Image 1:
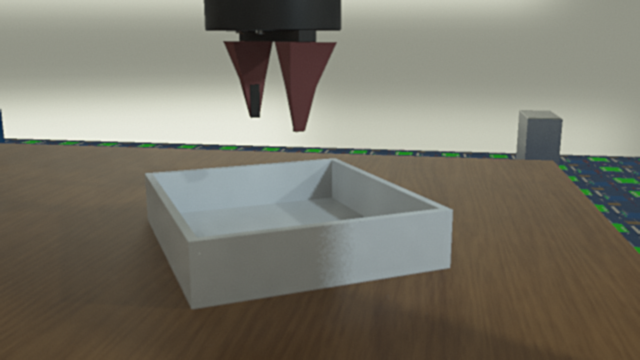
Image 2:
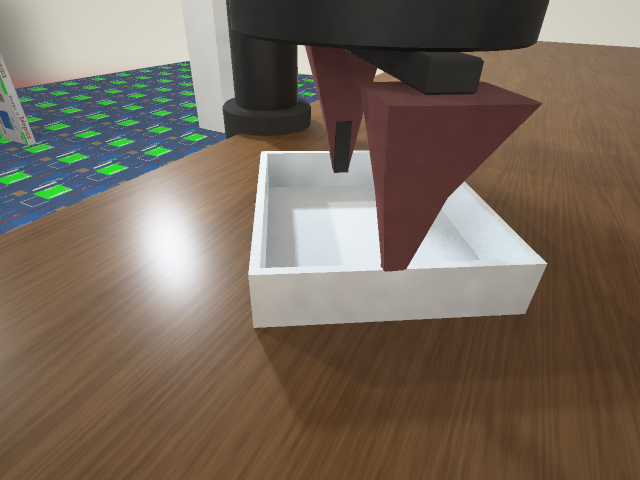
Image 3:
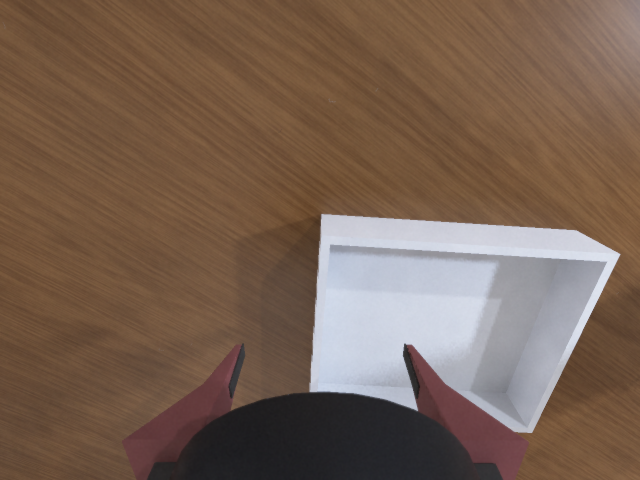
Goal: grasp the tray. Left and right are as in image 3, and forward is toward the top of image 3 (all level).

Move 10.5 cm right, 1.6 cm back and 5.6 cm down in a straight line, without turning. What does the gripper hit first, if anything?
The tray
